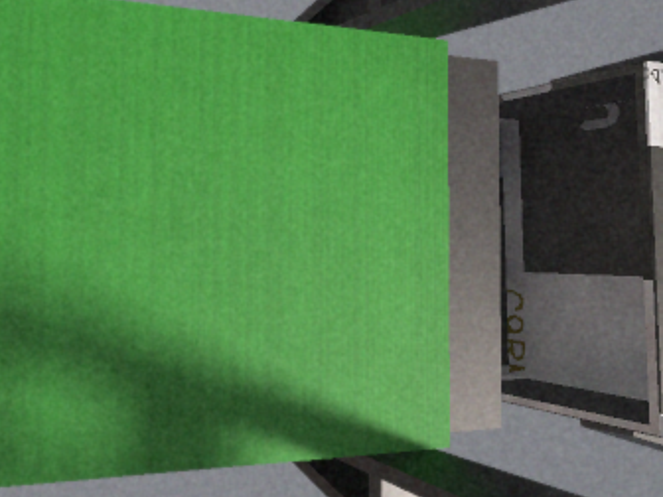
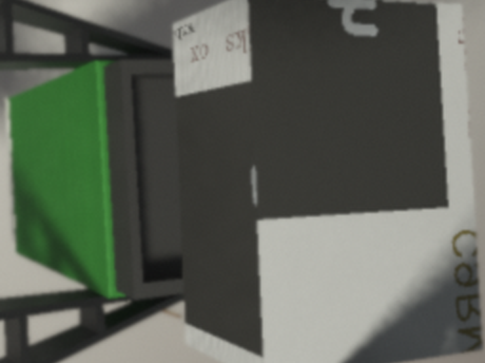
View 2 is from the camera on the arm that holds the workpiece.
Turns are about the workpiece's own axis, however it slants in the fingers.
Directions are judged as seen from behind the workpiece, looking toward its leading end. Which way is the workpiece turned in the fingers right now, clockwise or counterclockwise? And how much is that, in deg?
3.1 degrees counterclockwise
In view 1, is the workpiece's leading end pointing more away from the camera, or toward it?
Toward
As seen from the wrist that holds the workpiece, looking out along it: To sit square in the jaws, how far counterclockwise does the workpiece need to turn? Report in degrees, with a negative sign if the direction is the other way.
-3.1
